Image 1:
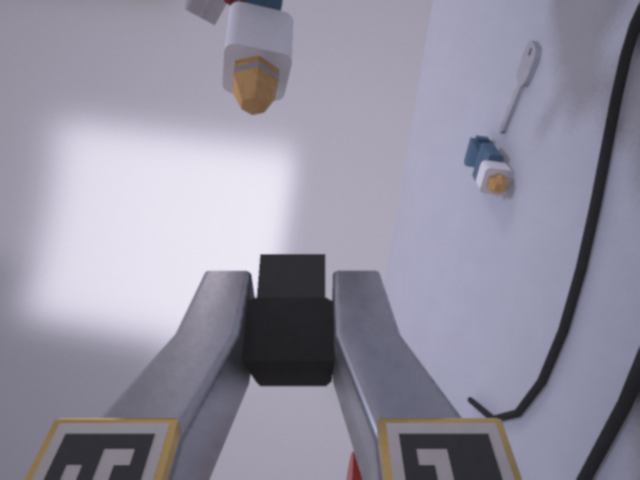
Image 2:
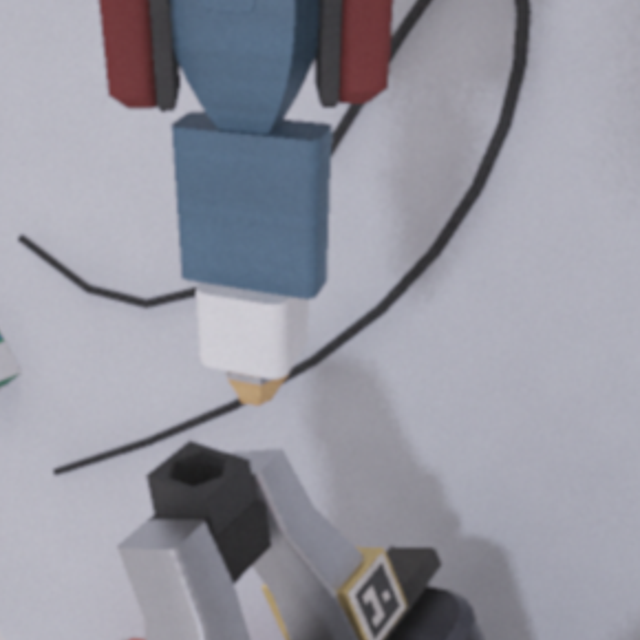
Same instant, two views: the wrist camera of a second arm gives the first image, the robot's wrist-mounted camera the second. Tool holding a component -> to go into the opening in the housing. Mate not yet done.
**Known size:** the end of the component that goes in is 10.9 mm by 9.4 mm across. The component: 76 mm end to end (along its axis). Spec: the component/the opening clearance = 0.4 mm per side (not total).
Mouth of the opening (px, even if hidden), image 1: (294, 269)
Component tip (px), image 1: (253, 106)
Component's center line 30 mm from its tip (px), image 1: (261, 8)
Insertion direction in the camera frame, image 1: [0.00, 0.87, -0.50]
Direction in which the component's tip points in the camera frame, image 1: [0.00, 0.92, -0.40]
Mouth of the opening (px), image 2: (197, 467)
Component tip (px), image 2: (255, 396)
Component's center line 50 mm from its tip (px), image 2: (250, 85)
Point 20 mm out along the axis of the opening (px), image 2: (183, 380)
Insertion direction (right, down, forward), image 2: [0.12, 0.87, 0.49]
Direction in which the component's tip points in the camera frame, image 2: [0.03, 0.84, 0.54]
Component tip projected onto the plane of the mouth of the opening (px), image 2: (271, 526)
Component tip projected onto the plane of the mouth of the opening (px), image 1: (241, 212)

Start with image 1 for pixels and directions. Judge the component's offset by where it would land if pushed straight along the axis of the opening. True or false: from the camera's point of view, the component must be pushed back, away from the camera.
True

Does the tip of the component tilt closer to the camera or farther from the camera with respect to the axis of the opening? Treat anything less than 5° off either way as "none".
Farther

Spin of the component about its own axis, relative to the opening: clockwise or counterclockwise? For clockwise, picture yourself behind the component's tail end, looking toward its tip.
Counterclockwise

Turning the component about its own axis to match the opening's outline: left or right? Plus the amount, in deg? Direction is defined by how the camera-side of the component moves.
Left, 14°

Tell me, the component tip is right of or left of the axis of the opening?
Left

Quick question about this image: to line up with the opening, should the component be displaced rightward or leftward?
It should be displaced rightward.

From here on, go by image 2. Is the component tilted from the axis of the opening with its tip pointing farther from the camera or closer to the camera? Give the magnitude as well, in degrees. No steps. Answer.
Farther, 4°

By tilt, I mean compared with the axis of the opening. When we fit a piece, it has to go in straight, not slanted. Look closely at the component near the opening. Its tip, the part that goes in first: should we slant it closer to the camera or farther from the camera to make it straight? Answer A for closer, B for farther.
A
